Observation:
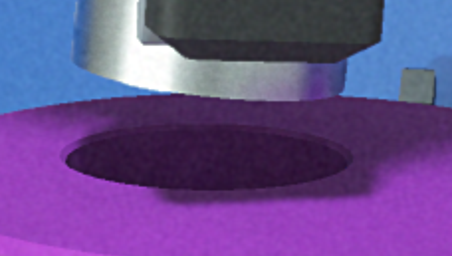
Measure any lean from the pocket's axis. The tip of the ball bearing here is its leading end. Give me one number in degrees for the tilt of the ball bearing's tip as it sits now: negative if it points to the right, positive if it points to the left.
+6°
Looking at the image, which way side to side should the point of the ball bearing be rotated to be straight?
Right
